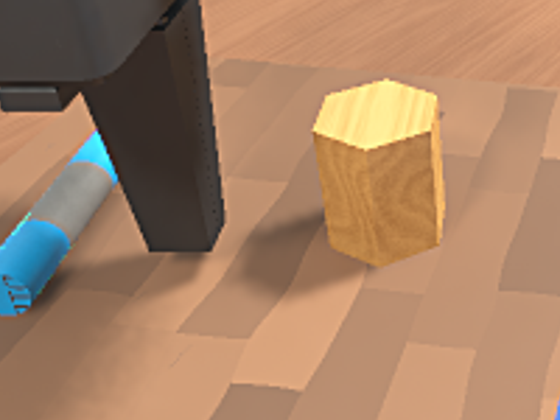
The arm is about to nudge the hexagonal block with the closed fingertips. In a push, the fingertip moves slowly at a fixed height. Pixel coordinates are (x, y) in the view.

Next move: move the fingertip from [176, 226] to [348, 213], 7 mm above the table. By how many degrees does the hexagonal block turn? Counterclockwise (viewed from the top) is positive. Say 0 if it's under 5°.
0
